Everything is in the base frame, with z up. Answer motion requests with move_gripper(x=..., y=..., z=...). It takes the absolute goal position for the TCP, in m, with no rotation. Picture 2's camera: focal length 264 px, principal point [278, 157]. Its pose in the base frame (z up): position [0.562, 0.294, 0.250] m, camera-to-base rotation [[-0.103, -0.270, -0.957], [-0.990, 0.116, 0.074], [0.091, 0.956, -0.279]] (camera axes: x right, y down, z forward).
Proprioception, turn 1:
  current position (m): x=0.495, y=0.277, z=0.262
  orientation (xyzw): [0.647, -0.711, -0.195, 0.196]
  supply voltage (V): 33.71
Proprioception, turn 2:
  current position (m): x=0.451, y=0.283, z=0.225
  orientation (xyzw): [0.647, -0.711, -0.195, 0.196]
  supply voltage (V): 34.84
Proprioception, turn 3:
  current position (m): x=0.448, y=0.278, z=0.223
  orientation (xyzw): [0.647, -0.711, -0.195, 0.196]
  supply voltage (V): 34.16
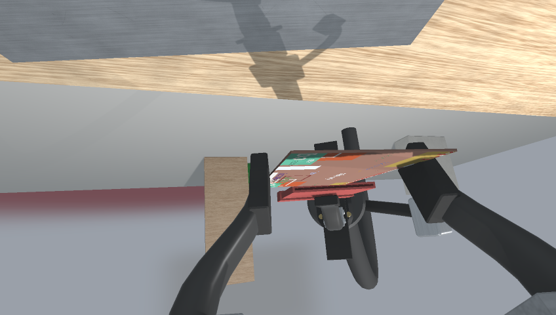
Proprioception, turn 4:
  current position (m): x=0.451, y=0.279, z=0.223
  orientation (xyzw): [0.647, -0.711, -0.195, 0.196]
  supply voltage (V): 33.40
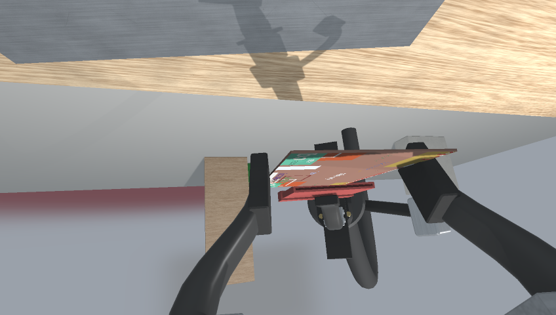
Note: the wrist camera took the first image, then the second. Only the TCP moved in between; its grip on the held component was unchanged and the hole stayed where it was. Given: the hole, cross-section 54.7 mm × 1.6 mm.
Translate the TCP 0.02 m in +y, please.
move_gripper(x=0.451, y=0.299, z=0.223)
